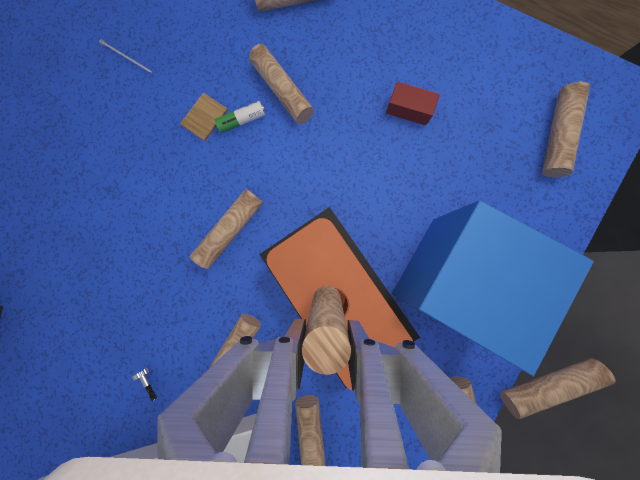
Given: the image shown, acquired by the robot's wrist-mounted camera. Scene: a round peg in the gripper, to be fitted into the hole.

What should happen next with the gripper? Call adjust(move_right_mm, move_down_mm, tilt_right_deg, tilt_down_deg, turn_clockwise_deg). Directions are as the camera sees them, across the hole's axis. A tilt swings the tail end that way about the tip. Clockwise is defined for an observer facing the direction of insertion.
adjust(4.1, 5.3, -1, -7, 0)
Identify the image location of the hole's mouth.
(332, 305)
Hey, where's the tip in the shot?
(326, 299)
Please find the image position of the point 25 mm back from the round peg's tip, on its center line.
(326, 309)
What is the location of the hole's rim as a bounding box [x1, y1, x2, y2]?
[316, 289, 347, 321]
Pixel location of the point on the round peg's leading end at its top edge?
(326, 285)
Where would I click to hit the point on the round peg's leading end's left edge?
(313, 299)
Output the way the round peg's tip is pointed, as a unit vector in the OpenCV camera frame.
[0.03, -0.03, 1.00]
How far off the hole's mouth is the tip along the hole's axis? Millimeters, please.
Unclear from nearly end-on: about 0 to 21 mm. A side view would settle it.
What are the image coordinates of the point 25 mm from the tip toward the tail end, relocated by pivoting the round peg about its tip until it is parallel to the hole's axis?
(326, 304)
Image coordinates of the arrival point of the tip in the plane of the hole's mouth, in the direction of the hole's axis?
(327, 298)
